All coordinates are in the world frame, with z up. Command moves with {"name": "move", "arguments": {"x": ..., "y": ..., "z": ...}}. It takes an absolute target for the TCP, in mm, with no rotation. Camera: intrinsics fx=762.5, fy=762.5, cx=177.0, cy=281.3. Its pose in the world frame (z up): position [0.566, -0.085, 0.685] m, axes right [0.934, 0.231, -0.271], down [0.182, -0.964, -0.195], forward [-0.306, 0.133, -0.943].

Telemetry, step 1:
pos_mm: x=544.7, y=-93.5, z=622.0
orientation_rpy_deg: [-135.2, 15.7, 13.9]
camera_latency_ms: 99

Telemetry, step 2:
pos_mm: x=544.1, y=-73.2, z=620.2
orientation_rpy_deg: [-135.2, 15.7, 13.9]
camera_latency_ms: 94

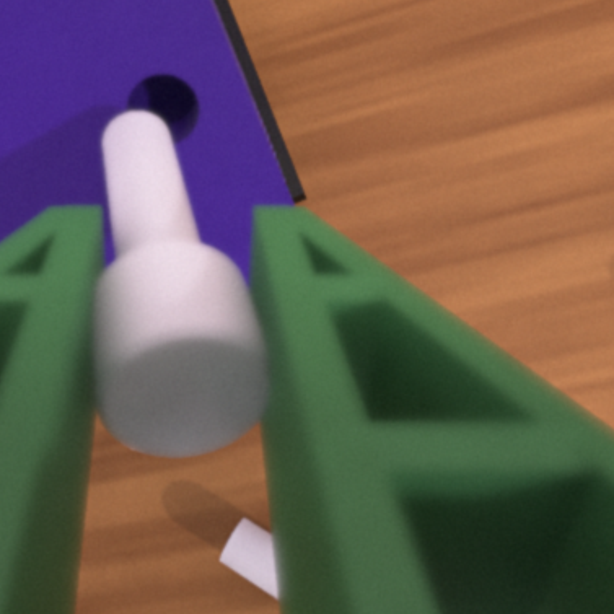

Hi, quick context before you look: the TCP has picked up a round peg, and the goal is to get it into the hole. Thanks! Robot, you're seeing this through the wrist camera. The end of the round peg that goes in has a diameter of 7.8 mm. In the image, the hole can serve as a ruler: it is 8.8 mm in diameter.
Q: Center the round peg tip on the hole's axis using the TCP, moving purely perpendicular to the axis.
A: {"name": "move", "arguments": {"x": 546.8, "y": -70.8, "z": 620.7}}
